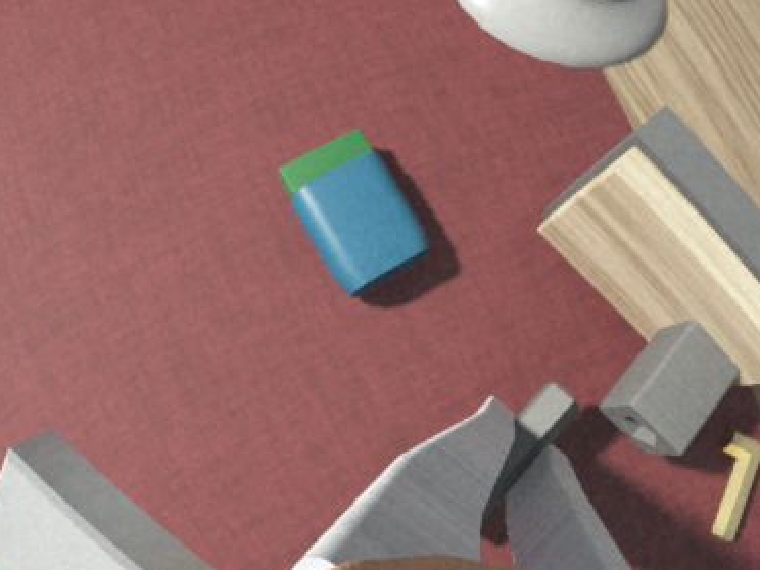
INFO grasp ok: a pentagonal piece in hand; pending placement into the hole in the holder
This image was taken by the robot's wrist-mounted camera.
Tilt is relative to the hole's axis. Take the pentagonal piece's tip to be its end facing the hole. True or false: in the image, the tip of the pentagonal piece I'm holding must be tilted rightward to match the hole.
False
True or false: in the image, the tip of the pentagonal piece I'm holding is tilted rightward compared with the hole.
True
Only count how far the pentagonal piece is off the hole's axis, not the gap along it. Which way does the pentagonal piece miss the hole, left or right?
left
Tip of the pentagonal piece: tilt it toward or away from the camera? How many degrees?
Away, 10°
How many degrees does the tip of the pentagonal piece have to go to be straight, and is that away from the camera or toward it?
10°, away from the camera
